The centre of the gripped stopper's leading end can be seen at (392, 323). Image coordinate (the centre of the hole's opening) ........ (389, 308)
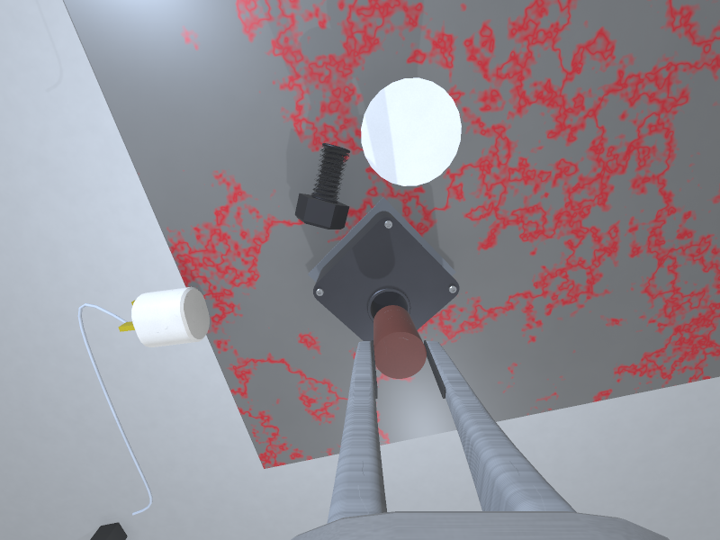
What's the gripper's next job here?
It's lined up and straight, so guide it straight in.

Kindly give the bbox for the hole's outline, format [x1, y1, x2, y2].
[370, 291, 407, 325]

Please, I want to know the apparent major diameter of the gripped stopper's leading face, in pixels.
38 px

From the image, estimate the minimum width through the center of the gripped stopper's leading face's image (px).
35 px

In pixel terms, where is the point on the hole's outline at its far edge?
(392, 325)

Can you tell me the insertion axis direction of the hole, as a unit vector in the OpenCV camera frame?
[0.00, -0.27, 0.96]

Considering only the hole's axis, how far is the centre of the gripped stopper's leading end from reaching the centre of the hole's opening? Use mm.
21.1 mm

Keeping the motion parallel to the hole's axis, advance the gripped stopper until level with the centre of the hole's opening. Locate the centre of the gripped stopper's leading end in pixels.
(389, 308)
